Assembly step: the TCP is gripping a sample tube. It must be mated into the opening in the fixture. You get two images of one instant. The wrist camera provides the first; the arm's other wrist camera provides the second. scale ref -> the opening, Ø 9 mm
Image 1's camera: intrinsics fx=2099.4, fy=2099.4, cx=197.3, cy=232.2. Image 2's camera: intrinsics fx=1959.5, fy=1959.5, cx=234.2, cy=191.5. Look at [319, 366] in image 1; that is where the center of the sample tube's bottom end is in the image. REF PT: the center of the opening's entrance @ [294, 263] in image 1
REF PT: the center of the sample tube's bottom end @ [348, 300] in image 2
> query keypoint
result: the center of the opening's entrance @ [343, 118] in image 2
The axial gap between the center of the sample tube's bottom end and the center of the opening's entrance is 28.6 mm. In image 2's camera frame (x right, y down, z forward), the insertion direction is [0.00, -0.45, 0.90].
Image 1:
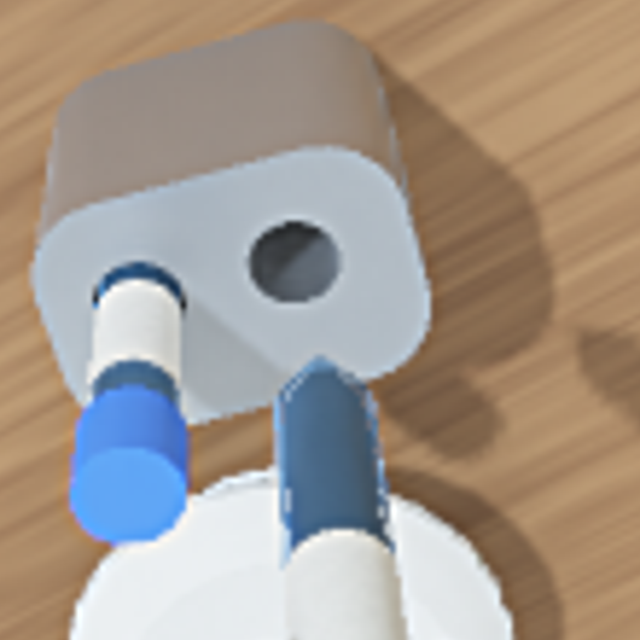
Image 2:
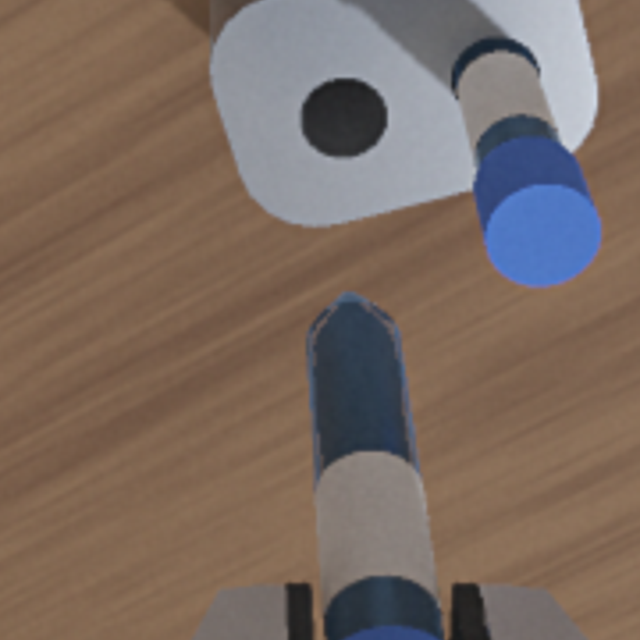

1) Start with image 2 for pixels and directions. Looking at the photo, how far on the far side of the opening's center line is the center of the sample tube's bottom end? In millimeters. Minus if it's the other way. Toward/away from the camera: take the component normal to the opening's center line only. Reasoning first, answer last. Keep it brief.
Image 2: tip at [348, 300], opening at [343, 118]
Image 1: tip at [319, 366], opening at [294, 263]
Let g be the gap along the axis, d the offset away from image 2's camera, and s the offset to the right in image 2
s ≈ -1.5 mm
In image 2 it looks 16.3 mm out along the axis: 0.42 g + 0.91 d + 0.01 s = 16.3
In image 1 it looks 8.9 mm out along the axis: 0.46 g - 0.89 d + 0.02 s = 8.9
Solving: g = 28.6 mm, d = 4.7 mm
So: 4.7
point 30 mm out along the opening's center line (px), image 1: [308, 426]
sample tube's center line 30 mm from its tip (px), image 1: [341, 578]
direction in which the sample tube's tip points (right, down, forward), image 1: [0.00, -0.45, 0.90]
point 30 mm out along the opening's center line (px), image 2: [360, 259]
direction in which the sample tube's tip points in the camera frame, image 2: [0.00, -0.45, 0.90]
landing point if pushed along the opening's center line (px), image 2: [334, 162]
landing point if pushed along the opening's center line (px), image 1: [304, 217]
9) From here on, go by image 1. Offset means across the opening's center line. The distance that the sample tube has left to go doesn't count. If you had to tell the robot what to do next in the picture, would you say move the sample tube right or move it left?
I'd say move it left.
